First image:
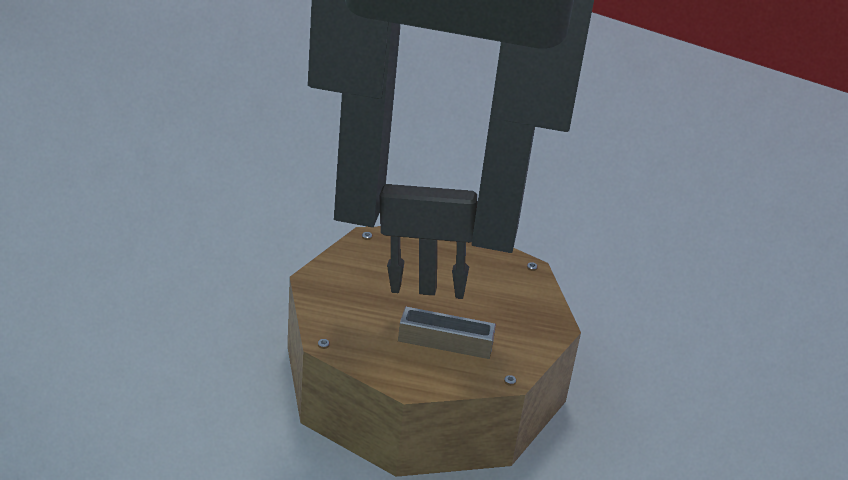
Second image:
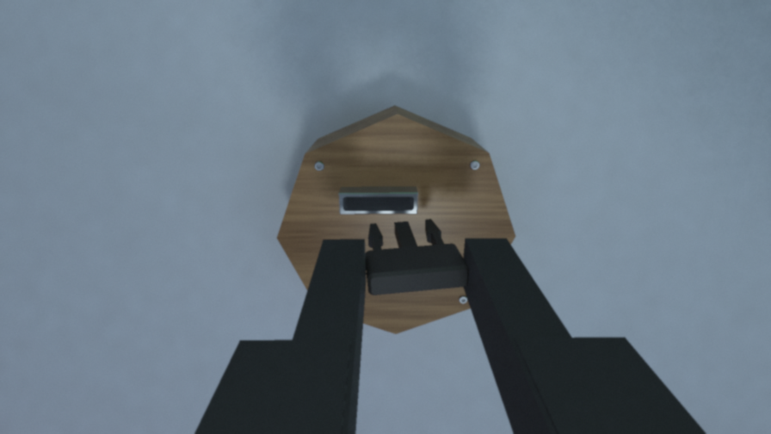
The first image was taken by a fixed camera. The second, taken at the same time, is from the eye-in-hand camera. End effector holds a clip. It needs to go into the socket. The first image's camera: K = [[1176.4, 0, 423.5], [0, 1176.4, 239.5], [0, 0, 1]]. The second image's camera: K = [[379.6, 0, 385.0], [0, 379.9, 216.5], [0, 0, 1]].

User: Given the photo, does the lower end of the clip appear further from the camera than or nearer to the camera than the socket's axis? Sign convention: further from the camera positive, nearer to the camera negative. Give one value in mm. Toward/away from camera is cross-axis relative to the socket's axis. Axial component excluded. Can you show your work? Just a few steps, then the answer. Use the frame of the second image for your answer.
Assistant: The second image: leading end at (401, 226), socket at (378, 203)
The first image: leading end at (428, 291), socket at (448, 322)
Let g be the gap along the axis, d the offset away from the second image's camera, and s the offset to the right in the second image
s ≈ 8.9 mm
In the second image it looks 9.3 mm out along the axis: 0.34 g + 0.94 d - 0.08 s = 9.3
In the first image it looks 9.9 mm out along the axis: 0.77 g + 0.63 d + 0.02 s = 9.9
Solving: g = 5.6 mm, d = 8.6 mm
=> +8.6
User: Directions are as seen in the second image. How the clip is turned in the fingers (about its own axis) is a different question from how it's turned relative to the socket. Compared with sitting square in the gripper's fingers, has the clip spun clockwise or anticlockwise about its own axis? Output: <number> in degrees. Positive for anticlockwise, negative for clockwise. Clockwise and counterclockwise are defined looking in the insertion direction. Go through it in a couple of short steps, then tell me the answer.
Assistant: Across its leading end, its midline runs from (370, 229) to (431, 224)
Square in the fingers, that would run from (370, 228) to (431, 225)
So it's rolled about 2° anticlockwise
=> +2
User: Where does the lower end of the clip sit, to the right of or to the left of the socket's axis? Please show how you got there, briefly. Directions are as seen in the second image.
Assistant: Leading end at (401, 226), socket at (378, 203)
Gap along the axis ≈ 5.5 mm
Pushed straight in, it lands at (400, 221)
Its miss has a component of 21.1 px to the right
Scale that way ≈ 2.36 px/mm
Offset = 21.1 / 2.36 = 8.9 mm
=> right
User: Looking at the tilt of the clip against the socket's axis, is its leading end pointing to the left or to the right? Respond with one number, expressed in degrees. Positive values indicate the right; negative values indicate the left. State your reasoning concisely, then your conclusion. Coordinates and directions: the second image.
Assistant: Leading end at (401, 226)
30 mm back along its center line: (413, 263)
If it were straight, that would be at (405, 262)
The difference has a component of 8.2 px to the right
At about 2.93 px/mm, that's 8.2 / 2.93 = 2.8 mm
Its rear end leans asin(2.8 / 30) = 5° that way, so its leading end points to the left
=> -5
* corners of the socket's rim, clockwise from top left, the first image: (408, 309), (491, 325), (488, 336), (405, 320)
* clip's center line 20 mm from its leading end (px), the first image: (428, 244)
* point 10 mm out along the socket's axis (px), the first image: (451, 300)
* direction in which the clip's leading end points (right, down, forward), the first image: [0.00, 0.84, 0.55]
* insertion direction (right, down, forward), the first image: [-0.09, 0.81, 0.58]
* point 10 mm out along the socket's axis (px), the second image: (378, 212)
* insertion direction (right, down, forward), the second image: [-0.01, -0.38, 0.93]
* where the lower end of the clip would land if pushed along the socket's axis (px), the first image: (426, 303)
